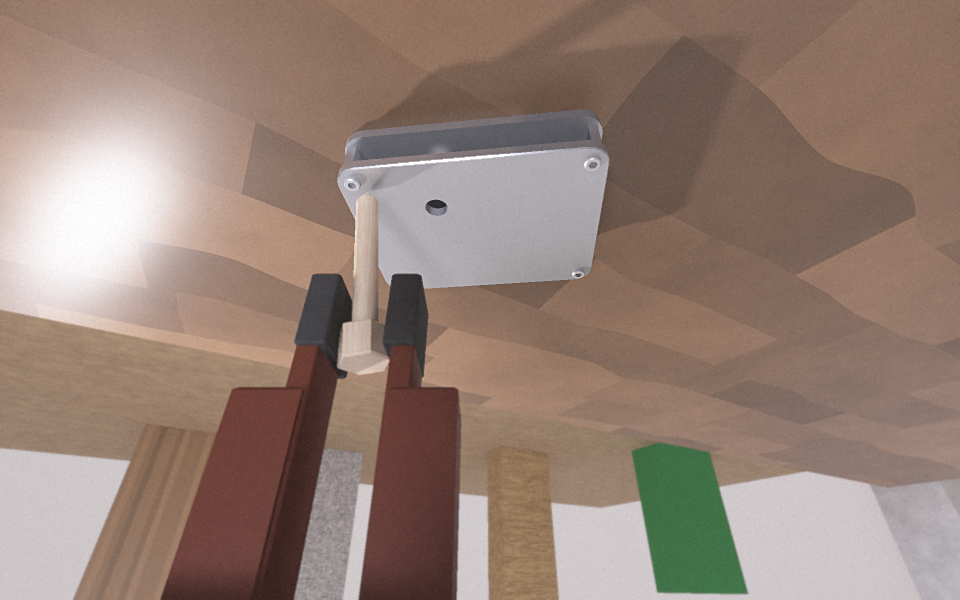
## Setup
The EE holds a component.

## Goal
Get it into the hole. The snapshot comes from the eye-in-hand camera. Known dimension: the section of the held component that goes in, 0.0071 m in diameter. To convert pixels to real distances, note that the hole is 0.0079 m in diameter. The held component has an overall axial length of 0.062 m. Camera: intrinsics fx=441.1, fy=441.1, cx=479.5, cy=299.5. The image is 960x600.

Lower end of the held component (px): (367, 194)
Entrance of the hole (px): (436, 207)
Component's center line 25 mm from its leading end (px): (366, 252)
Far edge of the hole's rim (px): (434, 215)
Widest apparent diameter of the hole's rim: 23 px
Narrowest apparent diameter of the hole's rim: 16 px
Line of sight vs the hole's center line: 46°
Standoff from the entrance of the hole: 0.11 cm
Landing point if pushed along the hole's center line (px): (368, 191)

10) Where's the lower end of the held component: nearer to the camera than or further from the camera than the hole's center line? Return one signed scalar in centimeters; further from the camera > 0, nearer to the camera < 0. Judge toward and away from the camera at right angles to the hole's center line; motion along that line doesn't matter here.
-0.20
